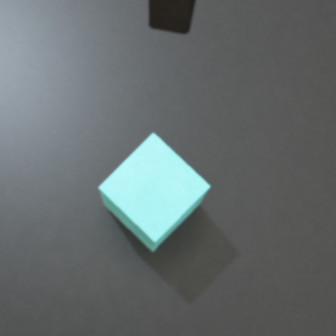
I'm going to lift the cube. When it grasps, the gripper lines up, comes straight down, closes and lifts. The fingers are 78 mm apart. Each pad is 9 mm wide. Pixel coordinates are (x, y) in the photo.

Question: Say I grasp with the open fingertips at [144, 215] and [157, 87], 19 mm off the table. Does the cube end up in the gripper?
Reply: No
